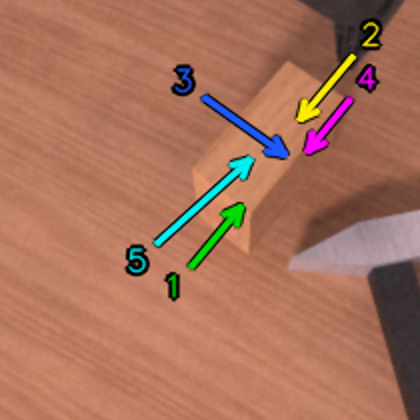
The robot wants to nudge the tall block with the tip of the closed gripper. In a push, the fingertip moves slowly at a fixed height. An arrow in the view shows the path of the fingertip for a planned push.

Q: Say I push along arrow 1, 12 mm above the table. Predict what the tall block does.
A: It slides along with almost no turn.
